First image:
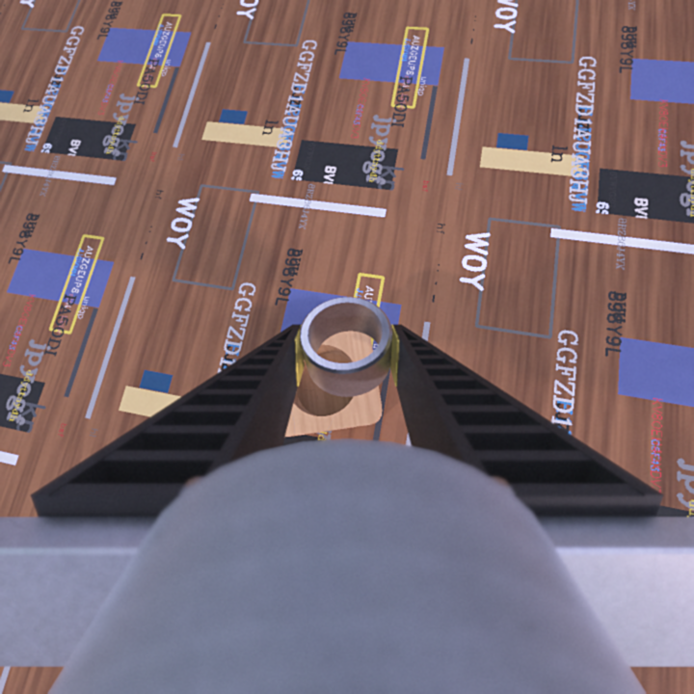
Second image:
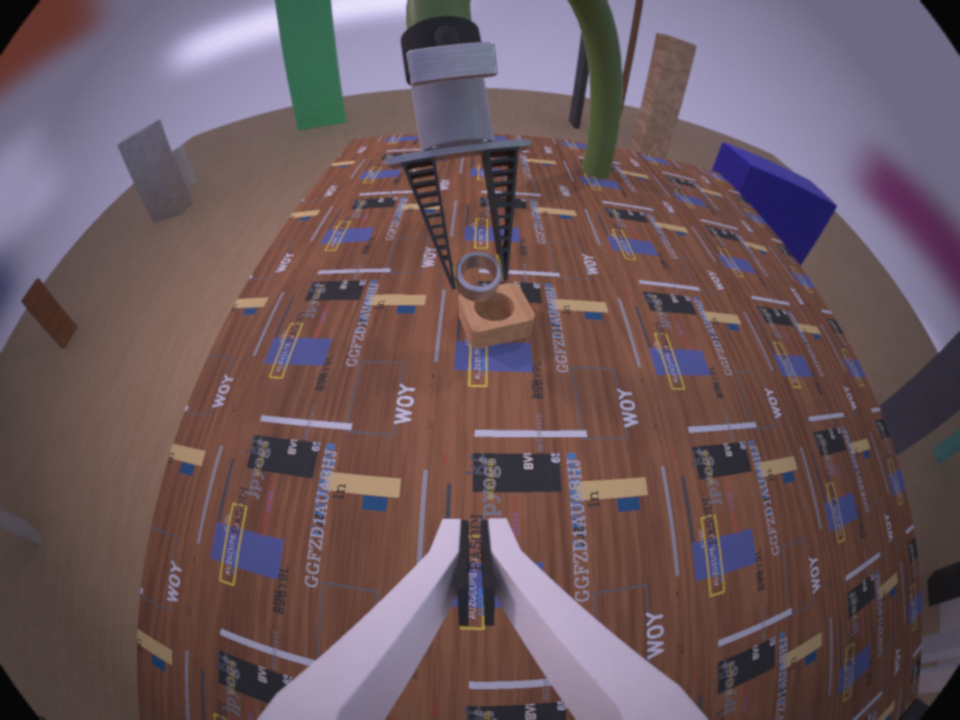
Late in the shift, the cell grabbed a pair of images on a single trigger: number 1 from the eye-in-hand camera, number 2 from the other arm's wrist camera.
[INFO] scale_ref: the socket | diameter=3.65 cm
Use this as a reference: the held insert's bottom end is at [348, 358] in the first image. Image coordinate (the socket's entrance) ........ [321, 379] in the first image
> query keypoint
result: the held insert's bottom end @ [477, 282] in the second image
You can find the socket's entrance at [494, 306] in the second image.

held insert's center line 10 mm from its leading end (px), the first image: [346, 345]
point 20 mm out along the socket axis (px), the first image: [314, 374]
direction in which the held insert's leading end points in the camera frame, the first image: [0.08, 0.55, 0.83]
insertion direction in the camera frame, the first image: [0.09, 0.21, 0.97]
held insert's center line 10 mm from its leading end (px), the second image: [478, 276]
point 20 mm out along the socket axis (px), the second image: [495, 289]
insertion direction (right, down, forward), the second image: [-0.03, 0.58, 0.82]
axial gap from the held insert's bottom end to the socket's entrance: 34.7 mm
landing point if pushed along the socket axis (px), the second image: [476, 311]
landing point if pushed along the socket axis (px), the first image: [354, 371]

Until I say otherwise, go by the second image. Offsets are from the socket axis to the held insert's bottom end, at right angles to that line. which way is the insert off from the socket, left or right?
left

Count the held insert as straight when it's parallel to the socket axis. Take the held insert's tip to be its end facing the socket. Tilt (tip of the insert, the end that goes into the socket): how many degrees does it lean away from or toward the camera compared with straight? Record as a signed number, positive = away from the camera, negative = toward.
20°

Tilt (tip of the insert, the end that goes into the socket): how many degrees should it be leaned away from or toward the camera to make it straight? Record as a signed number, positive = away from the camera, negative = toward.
-20°

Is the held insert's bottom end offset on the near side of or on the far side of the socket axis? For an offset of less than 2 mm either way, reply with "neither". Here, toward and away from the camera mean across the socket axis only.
near side
